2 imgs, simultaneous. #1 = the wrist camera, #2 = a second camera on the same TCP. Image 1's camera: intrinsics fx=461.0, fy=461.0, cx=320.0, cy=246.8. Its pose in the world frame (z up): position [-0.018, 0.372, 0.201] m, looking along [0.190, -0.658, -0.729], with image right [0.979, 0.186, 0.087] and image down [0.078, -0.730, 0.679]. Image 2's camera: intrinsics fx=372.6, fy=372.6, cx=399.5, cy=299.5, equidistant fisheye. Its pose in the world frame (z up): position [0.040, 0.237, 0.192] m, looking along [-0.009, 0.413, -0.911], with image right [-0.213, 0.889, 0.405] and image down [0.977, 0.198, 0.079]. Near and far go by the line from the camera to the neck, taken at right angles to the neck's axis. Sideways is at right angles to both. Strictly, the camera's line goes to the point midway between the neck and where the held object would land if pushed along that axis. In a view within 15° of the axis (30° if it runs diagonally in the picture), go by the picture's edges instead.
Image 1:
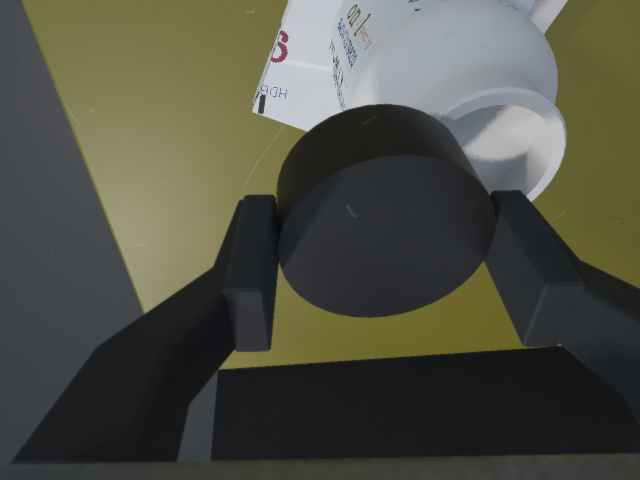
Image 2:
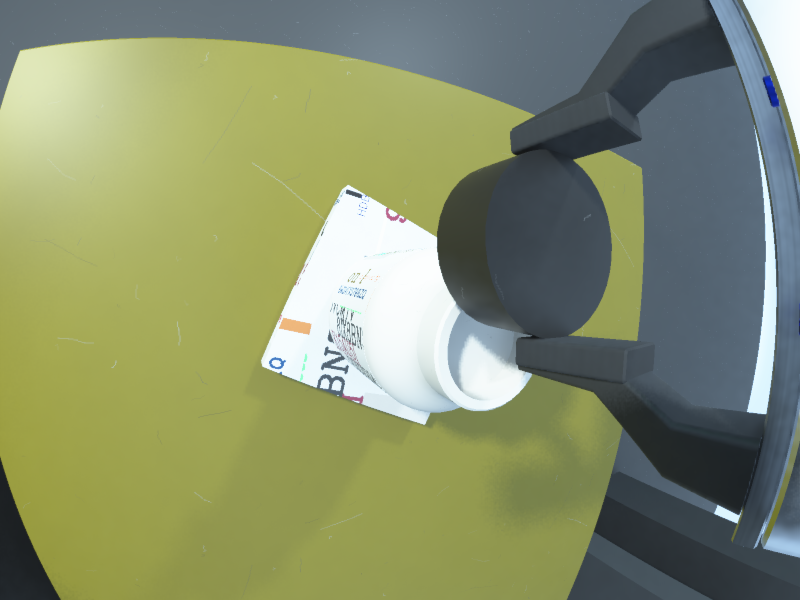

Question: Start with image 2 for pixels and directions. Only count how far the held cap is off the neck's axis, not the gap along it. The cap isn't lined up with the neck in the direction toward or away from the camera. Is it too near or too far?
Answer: Too near
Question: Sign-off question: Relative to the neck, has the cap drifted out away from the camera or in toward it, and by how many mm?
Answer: In toward the camera, 4.5 mm
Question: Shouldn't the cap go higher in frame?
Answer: No
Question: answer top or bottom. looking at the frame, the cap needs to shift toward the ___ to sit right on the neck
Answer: bottom
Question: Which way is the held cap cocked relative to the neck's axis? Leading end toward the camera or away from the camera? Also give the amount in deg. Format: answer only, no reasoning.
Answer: 0°
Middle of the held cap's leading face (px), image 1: (370, 192)
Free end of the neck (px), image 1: (483, 168)
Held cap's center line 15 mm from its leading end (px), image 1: (381, 229)
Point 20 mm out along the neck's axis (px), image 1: (513, 215)
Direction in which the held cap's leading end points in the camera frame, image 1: [-0.09, -0.68, 0.73]
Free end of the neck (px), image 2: (495, 346)
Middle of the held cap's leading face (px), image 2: (506, 246)
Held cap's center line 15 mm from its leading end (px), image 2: (541, 244)
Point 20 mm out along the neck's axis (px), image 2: (539, 359)
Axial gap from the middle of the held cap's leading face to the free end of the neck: 5.1 mm
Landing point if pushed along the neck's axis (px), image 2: (495, 246)
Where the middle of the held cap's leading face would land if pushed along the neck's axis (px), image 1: (367, 180)
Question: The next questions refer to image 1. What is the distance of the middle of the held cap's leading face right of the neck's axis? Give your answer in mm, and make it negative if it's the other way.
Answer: -28.6
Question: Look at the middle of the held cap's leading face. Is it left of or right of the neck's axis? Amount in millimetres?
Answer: Left, 28.6 mm
